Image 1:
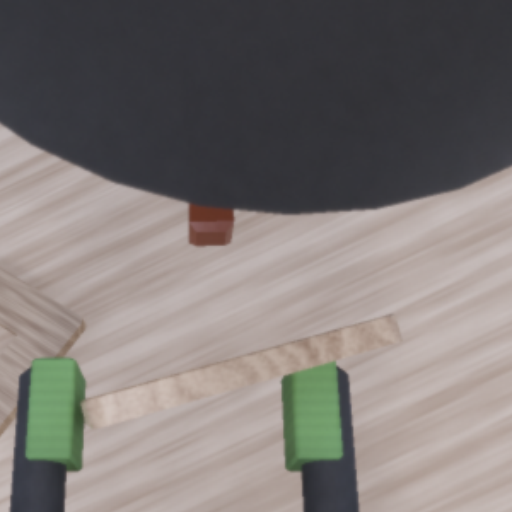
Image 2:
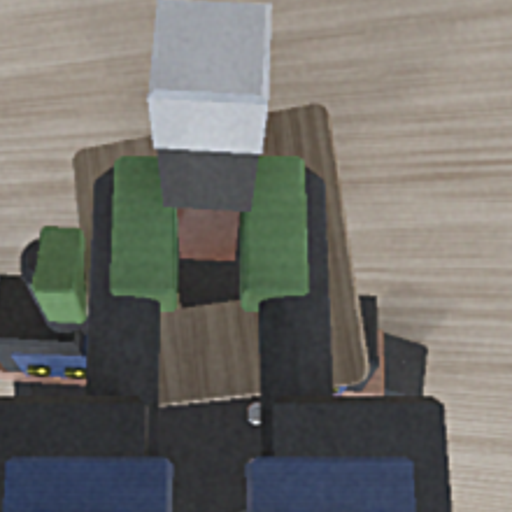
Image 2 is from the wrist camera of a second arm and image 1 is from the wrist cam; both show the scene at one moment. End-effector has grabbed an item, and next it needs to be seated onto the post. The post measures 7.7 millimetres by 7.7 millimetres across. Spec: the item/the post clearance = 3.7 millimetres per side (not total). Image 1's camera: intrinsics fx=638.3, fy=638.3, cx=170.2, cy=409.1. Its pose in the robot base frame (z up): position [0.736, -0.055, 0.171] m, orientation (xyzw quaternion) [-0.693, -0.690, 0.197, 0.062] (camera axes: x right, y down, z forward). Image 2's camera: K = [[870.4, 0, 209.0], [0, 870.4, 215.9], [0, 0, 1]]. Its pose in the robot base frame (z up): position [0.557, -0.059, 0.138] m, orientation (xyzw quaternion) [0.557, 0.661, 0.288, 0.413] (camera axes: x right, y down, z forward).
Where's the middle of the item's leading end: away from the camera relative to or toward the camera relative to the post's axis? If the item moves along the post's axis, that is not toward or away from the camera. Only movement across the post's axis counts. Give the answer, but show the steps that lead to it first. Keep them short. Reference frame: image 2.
Image 2: leading end at (209, 259), post at (208, 237)
Image 1: leading end at (211, 364), post at (210, 239)
Let g be the gap along the axis, d the offset away from image 2's camera, and s the offset to the right in image 2
s ≈ 0.2 mm
In image 2 it looks 3.7 mm out along the axis: 0.34 g - 0.94 d = 3.7
In image 1 it looks 21.1 mm out along the axis: 0.89 g + 0.46 d + 0.04 s = 21.1
Solving: g = 21.7 mm, d = 3.9 mm
=> away
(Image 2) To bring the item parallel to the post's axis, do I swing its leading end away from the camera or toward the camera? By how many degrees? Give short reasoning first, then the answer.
Leading end at (209, 259)
10 mm back along its center line: (224, 263)
If it were straight, that would be at (209, 277)
The difference has a component of 13.0 px away from the camera
At about 5.28 px/mm, that's 13.0 / 5.28 = 2.5 mm
Its tail end leans asin(2.5 / 10) = 14° that way, so its leading end points toward the camera
=> 14 degrees away
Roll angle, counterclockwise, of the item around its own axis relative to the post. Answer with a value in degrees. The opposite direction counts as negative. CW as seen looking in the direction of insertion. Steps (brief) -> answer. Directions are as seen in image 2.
Across its leading end, its midline runs from (193, 126) to (227, 398)
Matched to the post, that would run from (212, 124) to (206, 399)
So it's rolled about 9° clockwise
=> -9
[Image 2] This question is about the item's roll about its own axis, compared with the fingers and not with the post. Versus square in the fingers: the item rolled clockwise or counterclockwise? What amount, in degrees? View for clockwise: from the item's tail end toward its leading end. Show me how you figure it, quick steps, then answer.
Across its leading end, its midline runs from (193, 126) to (227, 398)
Square in the fingers, that would run from (217, 123) to (201, 399)
So it's rolled about 11° clockwise
=> 11 degrees clockwise
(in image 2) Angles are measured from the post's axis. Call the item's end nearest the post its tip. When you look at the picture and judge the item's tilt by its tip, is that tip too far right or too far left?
The tip is too far left.
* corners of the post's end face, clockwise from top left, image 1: (196, 232), (226, 232), (224, 246), (195, 246)
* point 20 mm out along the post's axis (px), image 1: (212, 348)
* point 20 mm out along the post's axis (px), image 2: (208, 278)
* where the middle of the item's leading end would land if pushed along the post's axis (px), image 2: (210, 212)
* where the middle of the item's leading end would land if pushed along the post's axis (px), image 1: (209, 249)
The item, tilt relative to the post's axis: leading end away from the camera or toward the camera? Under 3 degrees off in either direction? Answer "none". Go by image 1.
toward
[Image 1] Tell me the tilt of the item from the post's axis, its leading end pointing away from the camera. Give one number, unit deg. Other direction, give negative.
-16
